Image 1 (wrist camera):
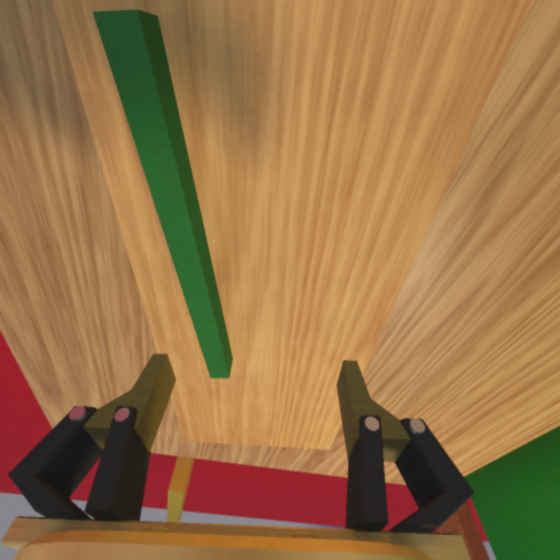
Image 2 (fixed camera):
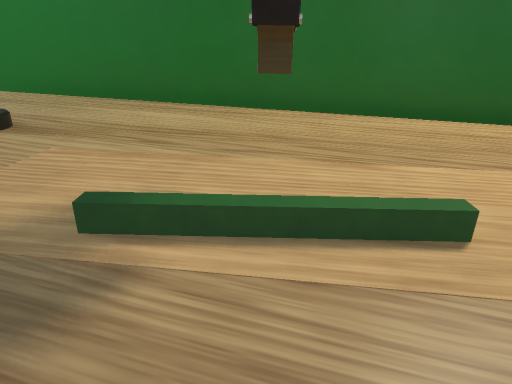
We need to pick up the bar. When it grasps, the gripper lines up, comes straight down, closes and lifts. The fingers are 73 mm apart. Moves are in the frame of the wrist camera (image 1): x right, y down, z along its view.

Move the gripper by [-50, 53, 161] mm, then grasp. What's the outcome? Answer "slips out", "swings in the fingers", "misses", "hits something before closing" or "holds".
misses

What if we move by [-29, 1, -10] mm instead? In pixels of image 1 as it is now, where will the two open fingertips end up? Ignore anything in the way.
[90, 376] and [271, 383]

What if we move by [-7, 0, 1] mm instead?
[156, 366] and [322, 372]

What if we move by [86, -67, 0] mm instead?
[368, 213] and [536, 218]
